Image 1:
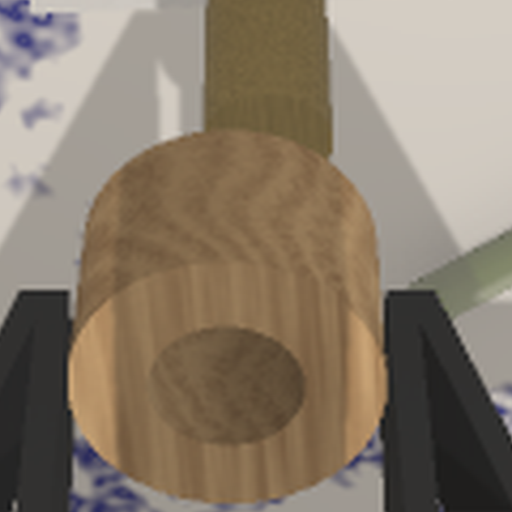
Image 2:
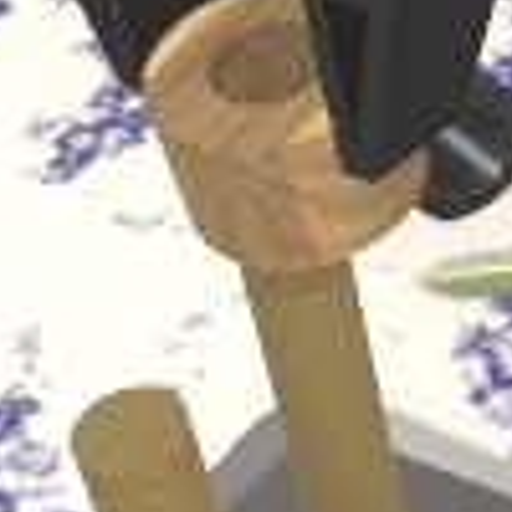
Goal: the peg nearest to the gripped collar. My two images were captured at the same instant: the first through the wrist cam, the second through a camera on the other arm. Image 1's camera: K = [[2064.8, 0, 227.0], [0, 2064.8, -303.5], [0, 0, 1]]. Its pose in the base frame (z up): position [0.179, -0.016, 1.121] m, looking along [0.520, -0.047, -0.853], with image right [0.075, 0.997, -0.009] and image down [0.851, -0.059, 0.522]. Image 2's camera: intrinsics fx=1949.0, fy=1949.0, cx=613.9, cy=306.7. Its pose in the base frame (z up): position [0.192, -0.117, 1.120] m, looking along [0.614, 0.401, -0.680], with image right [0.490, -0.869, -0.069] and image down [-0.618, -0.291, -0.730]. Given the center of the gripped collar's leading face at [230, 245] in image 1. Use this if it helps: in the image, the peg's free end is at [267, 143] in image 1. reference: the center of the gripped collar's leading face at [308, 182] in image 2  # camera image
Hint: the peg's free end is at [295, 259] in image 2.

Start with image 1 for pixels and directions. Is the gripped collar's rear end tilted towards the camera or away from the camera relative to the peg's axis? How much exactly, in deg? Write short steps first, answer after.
Leading end at [230, 245]
10 mm back along its center line: [227, 347]
If it were straight, that would be at [229, 358]
The difference has a component of 10.4 px towards the camera
At about 10.38 px/mm, that's 10.4 / 10.38 = 1.0 mm
Its rear end leans asin(1.0 / 10) = 6° that way, so its leading end points away from the camera
=> towards, 6°

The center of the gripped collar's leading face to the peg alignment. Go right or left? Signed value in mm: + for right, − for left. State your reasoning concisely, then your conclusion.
Leading end at [230, 245], peg at [267, 143]
Gap along the axis ≈ 9.0 mm
Pushed straight on, it lands at [231, 154]
Its miss has a component of 36.4 px left
Scale that way ≈ 13.52 px/mm
Offset = 36.4 / 13.52 = 2.7 mm
=> 2.7

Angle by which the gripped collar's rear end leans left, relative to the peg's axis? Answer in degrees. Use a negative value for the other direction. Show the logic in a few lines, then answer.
Leading end at [230, 245]
10 mm back along its center line: [227, 347]
If it were straight, that would be at [229, 358]
The difference has a component of 1.5 px left
At about 15.11 px/mm, that's 1.5 / 15.11 = 0.1 mm
Its rear end leans asin(0.1 / 10) = 1° that way, so its leading end points right
=> 1
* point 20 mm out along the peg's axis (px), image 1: [270, 359]
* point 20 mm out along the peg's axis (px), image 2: [250, 76]
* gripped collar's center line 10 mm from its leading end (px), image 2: [280, 95]
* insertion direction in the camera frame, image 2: [0.07, 0.73, 0.68]
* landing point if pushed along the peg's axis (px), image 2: [326, 262]
